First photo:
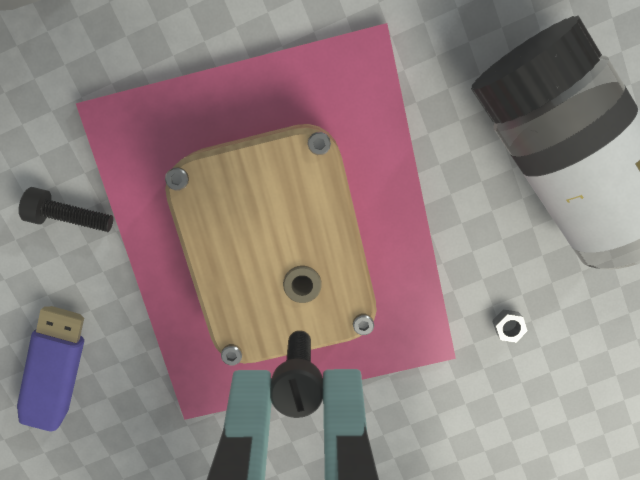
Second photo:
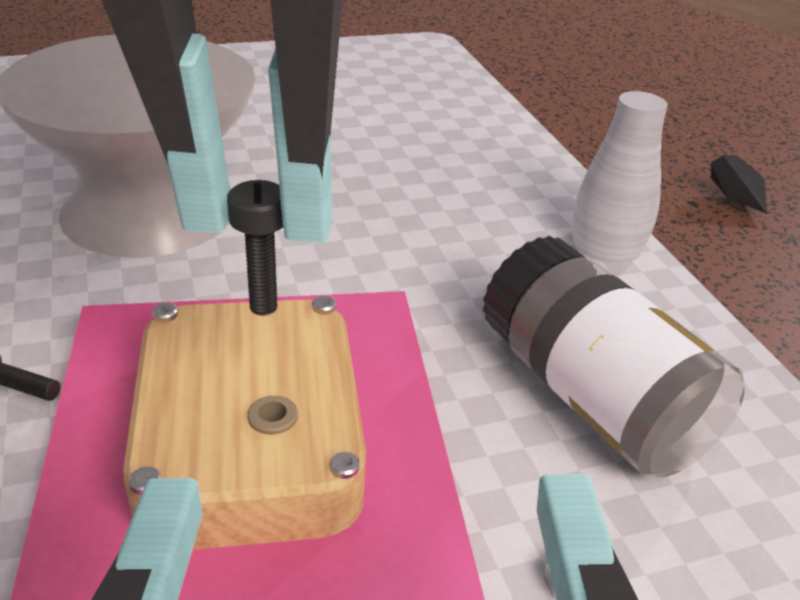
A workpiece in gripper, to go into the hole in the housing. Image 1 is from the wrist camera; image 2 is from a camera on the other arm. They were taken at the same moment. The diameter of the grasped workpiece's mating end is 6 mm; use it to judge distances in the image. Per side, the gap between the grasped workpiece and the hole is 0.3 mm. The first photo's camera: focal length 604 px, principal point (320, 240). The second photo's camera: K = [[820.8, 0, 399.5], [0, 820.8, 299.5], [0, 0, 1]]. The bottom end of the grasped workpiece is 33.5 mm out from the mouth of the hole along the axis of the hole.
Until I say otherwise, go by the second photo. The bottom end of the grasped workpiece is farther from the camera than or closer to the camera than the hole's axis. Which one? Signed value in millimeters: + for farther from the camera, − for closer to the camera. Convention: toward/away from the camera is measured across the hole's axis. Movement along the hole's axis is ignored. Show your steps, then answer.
The second photo: tip at (263, 307), hole at (272, 411)
The first photo: tip at (299, 340), hole at (302, 285)
Let g be the gap along the axis, d the offset away from the second photo's camera, and s the offset to the right in the second photo
s ≈ -0.7 mm
In the second photo it looks 21.5 mm out along the axis: 0.7 g + 0.71 d = 21.5
In the first photo it looks 14.0 mm out along the axis: 0.33 g - 0.9 d - 0.29 s = 14.0
Solving: g = 33.7 mm, d = -3.0 mm
So: -3.0

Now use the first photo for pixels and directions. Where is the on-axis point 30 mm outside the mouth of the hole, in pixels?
(299, 324)

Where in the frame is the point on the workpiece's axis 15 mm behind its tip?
(298, 368)

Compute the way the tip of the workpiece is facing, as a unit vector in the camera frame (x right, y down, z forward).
[-0.01, -0.26, 0.97]

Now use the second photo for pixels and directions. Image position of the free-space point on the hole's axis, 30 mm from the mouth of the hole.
(267, 312)

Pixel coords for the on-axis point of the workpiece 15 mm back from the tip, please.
(260, 247)

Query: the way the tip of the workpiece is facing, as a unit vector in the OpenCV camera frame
[-0.06, 0.79, 0.61]

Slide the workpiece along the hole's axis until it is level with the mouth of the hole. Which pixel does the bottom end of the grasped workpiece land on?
(269, 420)

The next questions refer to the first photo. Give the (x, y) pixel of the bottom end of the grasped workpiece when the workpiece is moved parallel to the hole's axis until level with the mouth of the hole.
(302, 294)
